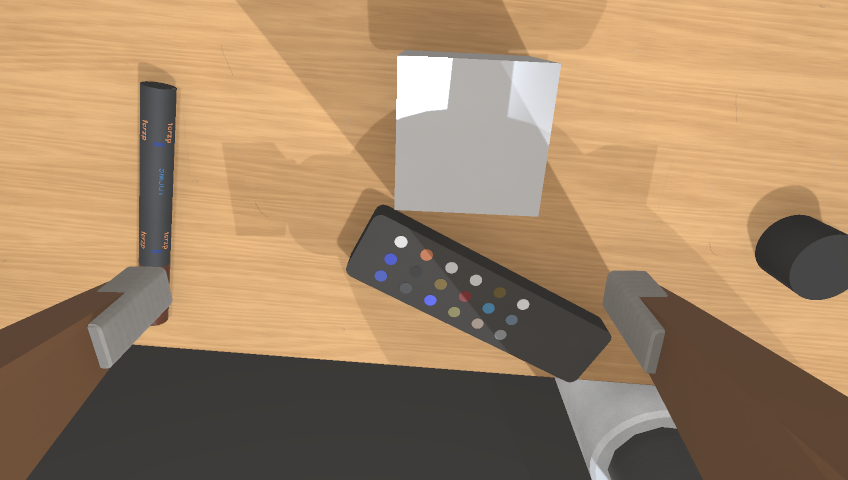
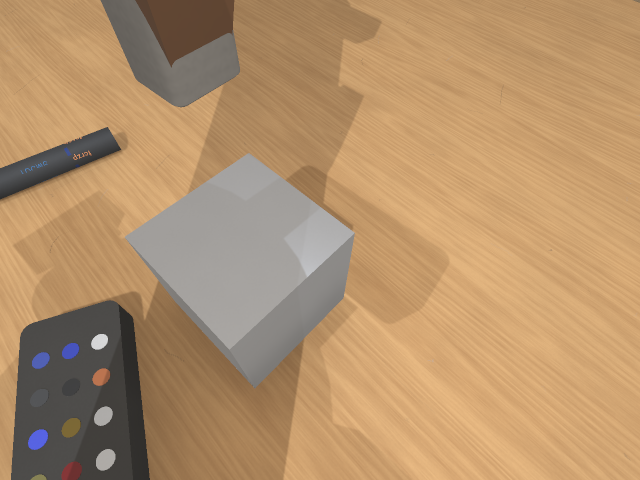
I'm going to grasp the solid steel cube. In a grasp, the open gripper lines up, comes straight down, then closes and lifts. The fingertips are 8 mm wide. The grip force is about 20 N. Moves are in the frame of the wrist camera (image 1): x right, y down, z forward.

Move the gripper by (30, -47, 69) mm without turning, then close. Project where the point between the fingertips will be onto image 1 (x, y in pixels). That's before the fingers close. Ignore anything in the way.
(477, 149)

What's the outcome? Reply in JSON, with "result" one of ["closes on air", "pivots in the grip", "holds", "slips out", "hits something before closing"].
{"result": "closes on air"}

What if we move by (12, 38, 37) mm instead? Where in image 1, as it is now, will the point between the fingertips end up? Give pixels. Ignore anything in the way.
(432, 391)

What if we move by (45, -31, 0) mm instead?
(567, 163)

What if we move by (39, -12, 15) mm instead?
(531, 239)

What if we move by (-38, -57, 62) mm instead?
(298, 119)
